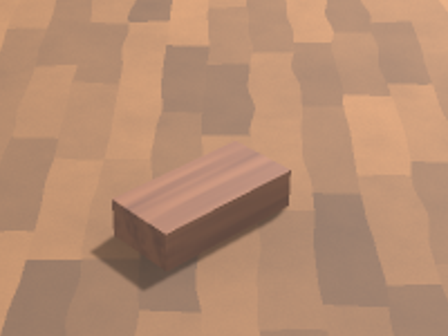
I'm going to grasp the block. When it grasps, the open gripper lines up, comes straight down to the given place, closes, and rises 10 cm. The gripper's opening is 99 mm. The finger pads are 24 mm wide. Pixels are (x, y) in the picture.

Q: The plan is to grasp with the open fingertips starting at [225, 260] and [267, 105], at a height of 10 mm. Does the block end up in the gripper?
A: Yes.
